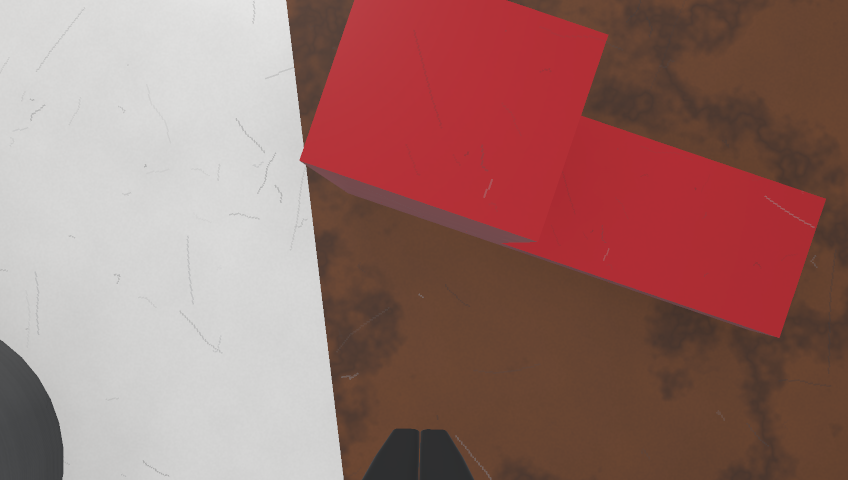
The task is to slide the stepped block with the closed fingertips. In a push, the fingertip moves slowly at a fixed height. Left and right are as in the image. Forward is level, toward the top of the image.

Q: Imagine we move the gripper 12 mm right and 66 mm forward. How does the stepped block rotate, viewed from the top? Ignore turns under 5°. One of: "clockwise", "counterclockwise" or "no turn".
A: clockwise
